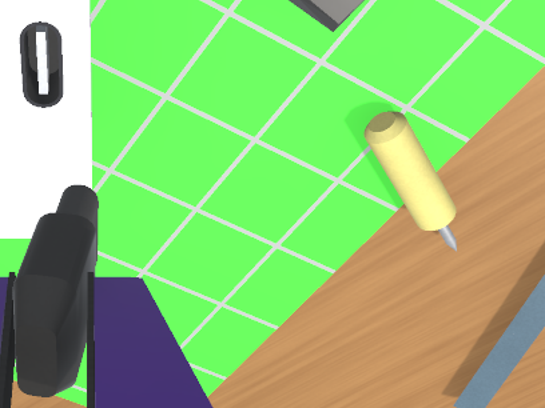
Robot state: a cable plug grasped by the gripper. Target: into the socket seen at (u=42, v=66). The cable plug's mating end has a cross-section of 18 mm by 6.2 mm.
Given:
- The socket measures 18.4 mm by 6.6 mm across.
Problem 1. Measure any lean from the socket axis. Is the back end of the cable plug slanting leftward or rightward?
It slants leftward.
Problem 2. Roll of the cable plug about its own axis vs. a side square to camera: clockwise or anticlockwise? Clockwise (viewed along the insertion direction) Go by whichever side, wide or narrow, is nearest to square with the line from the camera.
Anticlockwise
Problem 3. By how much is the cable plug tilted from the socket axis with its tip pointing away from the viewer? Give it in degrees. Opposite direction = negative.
+5
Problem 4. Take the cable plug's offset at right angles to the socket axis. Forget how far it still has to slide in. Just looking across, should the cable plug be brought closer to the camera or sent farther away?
closer
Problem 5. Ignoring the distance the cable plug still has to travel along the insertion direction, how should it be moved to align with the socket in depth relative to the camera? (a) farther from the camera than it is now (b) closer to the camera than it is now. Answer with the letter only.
b
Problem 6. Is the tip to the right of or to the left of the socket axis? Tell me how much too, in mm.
Right, 7.9 mm
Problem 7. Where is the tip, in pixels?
[80, 228]
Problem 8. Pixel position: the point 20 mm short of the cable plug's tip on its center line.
[55, 303]
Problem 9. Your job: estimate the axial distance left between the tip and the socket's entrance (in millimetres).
42.6 mm
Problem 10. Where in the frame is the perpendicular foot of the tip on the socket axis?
[33, 205]
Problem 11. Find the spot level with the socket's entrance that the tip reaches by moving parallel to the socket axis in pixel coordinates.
[81, 87]
